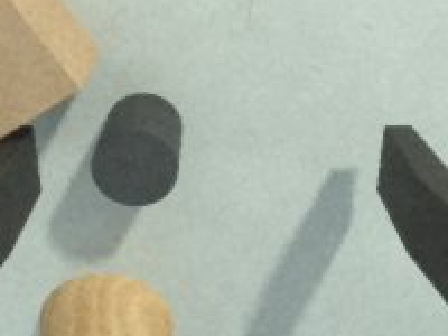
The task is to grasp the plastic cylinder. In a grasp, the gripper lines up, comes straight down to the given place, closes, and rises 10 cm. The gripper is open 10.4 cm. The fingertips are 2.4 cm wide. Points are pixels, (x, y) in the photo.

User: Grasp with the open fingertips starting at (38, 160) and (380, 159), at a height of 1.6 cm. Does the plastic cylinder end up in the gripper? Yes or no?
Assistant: Yes
